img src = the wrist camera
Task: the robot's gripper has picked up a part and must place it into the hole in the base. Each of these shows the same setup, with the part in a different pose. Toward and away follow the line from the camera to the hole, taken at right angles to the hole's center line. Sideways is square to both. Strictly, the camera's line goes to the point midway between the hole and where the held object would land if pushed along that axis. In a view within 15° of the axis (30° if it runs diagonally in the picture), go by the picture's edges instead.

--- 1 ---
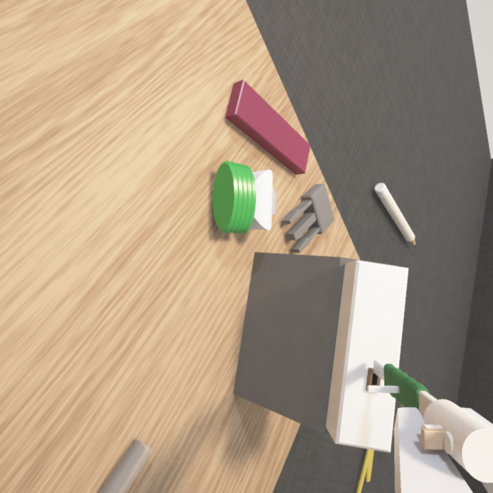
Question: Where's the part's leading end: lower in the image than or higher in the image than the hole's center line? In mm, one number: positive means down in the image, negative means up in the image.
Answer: -6
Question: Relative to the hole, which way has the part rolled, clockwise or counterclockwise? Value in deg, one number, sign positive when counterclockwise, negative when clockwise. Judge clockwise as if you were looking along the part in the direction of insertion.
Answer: +9
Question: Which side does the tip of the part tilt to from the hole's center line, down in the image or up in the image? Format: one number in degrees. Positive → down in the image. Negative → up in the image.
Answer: -2
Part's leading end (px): (375, 366)
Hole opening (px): (374, 380)
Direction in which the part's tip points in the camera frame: [0.05, 0.09, 0.99]

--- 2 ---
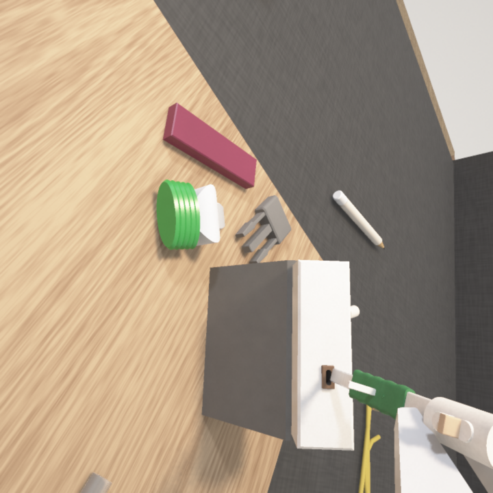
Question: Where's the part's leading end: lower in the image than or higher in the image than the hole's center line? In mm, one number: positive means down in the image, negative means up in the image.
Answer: -1
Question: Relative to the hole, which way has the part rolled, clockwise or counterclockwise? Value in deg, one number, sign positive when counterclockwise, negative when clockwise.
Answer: -16
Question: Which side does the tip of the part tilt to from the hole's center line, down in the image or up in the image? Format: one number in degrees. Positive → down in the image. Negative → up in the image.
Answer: -3
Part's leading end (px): (333, 374)
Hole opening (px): (328, 377)
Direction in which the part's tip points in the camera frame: [-0.26, 0.15, 0.95]

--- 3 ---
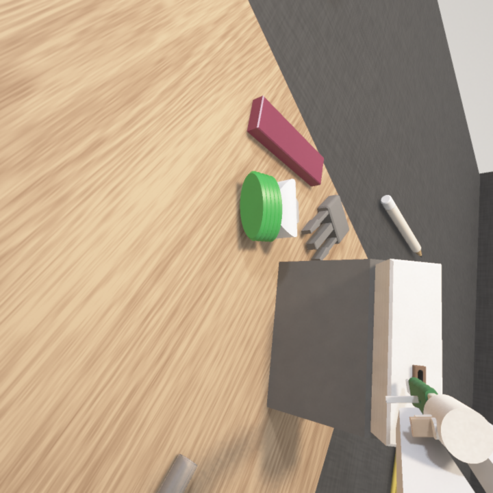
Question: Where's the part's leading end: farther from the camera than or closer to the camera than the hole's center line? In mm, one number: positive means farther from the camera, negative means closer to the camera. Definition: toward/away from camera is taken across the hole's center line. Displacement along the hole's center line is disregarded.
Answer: -5
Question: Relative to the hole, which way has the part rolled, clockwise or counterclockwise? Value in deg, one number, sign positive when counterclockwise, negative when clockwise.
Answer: +10
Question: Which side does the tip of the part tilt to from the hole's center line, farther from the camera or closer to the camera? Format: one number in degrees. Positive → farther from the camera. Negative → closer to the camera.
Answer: +15
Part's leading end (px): (408, 385)
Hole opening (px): (420, 377)
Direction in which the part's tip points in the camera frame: [0.26, 0.23, 0.94]

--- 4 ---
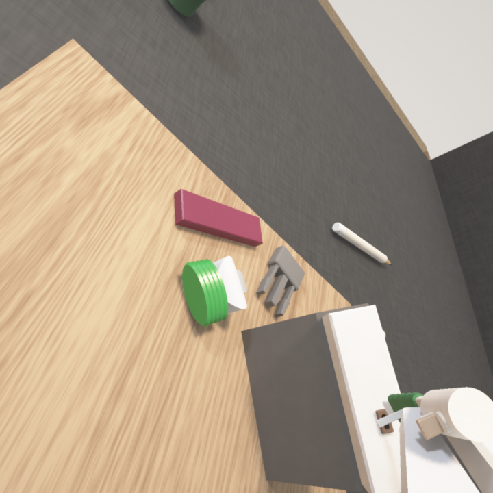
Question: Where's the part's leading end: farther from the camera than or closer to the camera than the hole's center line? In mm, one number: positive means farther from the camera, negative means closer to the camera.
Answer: -6
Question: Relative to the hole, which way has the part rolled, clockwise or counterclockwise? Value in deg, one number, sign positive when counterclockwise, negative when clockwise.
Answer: +12
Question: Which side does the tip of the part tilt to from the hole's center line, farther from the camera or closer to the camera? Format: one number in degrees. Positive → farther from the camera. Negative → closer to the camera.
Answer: +7
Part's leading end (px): (386, 408)
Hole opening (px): (385, 421)
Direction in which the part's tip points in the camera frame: [0.11, 0.40, 0.91]
